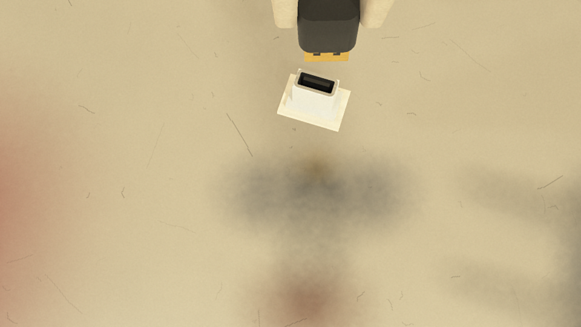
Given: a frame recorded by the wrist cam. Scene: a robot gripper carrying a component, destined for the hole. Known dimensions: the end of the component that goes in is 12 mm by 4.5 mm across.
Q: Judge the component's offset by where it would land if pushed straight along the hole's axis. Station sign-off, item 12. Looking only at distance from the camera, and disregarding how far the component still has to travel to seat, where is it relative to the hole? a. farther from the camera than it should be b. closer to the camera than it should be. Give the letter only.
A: b
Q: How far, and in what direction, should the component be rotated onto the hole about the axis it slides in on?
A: 18 degrees clockwise
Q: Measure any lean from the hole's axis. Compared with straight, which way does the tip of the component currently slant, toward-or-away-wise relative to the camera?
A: Away from the camera
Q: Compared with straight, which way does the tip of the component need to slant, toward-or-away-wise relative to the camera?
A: Toward the camera
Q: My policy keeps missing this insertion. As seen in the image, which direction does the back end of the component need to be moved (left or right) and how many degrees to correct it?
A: Right, 2 degrees
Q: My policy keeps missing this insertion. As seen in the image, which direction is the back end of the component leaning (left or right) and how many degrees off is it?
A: Left, 2 degrees
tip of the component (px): (326, 54)
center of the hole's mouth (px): (316, 82)
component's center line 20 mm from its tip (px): (327, 23)
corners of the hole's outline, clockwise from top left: (301, 71), (335, 81), (331, 94), (296, 84)
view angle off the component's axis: 21 deg
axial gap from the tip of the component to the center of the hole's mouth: 44.1 mm
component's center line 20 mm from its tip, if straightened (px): (331, 13)
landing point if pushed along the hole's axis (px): (318, 116)
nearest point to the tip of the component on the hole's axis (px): (322, 13)
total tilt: 8 deg
